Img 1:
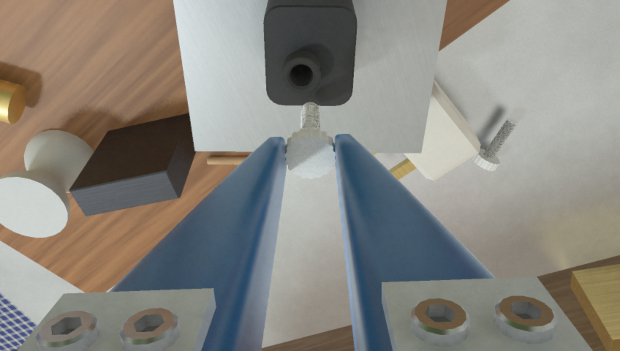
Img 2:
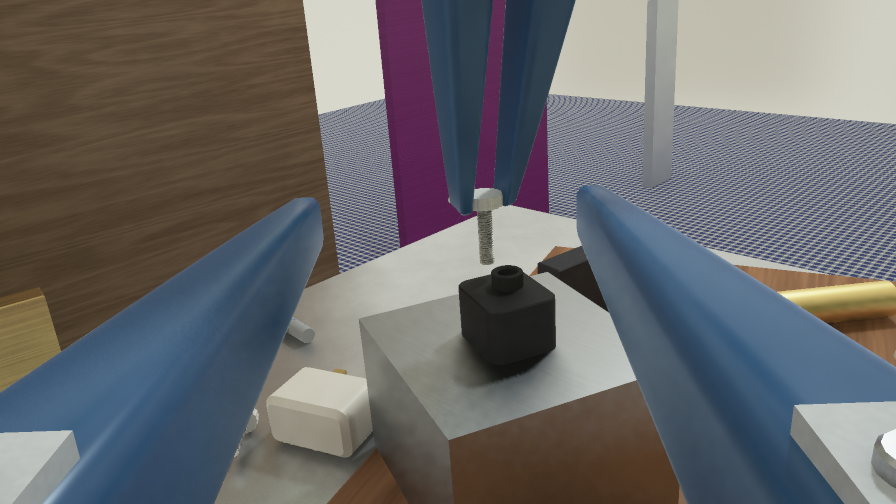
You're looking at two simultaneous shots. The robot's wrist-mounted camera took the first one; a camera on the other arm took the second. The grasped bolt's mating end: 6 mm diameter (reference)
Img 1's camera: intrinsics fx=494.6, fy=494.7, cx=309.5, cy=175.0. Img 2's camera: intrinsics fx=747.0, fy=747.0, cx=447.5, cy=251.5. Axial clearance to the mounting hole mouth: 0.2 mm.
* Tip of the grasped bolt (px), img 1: x=310, y=109
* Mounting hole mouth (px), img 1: x=301, y=76
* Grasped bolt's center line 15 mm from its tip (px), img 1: x=310, y=133
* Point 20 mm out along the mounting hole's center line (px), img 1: x=300, y=106
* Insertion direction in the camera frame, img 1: [0.00, -0.58, 0.82]
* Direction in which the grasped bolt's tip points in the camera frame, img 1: [0.00, -0.58, 0.82]
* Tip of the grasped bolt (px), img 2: x=487, y=262
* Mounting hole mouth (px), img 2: x=506, y=270
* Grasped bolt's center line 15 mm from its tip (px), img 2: x=485, y=226
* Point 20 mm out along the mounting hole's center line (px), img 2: x=504, y=222
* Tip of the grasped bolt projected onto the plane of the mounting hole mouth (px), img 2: x=487, y=262
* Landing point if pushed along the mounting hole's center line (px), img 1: x=310, y=109
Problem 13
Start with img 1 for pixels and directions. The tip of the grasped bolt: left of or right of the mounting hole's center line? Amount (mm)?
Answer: 3 mm right
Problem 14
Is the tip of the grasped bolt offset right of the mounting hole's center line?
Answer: Yes
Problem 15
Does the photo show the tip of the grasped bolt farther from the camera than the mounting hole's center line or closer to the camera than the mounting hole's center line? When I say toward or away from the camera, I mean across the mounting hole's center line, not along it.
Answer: Farther
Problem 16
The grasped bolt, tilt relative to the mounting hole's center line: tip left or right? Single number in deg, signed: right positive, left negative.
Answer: 0
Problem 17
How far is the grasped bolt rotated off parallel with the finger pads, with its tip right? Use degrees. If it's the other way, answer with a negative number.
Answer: 0
